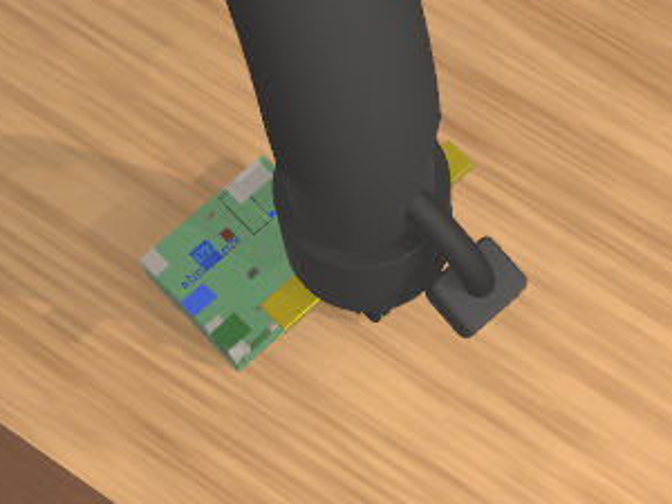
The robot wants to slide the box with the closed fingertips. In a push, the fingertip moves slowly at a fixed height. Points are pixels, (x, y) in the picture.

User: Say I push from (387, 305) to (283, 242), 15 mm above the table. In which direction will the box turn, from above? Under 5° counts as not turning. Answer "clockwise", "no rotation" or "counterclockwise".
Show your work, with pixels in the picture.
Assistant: In the picture, it goes mostly left.
The center of mass is at (251, 262).
The push's line passes above the center of mass.
Pushing left, above the center of mass, turns it counterclockwise.
Answer: counterclockwise
